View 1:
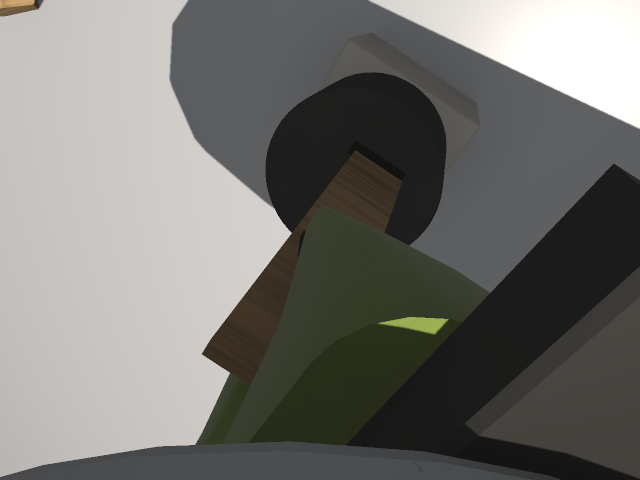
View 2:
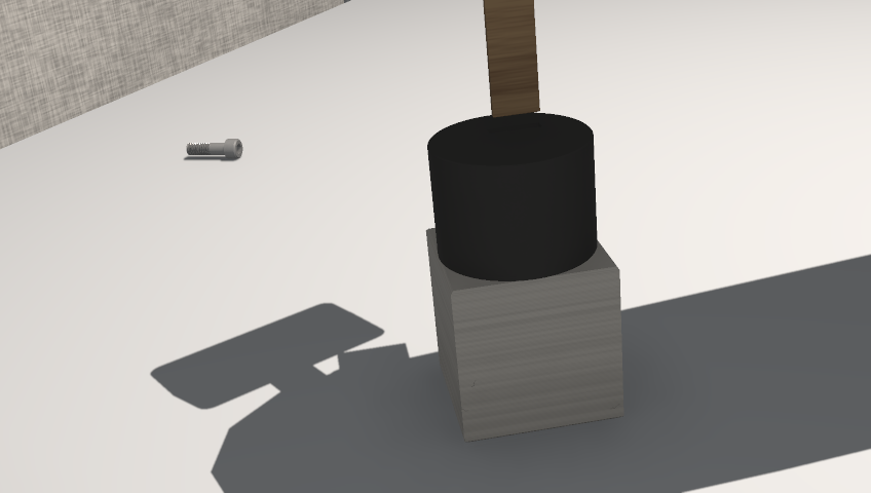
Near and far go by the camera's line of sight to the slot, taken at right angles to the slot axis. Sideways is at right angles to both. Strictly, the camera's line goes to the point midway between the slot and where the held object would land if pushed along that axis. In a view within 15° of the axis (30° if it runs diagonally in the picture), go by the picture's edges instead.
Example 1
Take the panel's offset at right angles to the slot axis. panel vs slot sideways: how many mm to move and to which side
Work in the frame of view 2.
0.8 mm, left
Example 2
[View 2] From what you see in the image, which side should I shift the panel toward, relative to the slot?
The left
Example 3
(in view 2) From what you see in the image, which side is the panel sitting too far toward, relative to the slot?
The right
